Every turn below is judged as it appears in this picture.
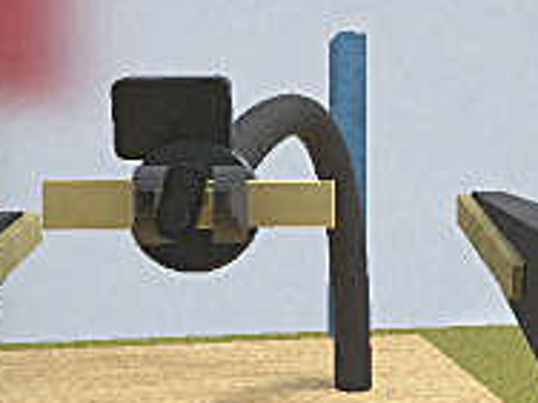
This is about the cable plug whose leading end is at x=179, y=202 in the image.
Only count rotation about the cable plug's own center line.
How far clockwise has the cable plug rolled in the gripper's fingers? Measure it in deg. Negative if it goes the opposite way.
12
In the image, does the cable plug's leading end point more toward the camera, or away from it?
toward
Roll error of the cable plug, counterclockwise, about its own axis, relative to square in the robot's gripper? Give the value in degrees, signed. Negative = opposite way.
-12
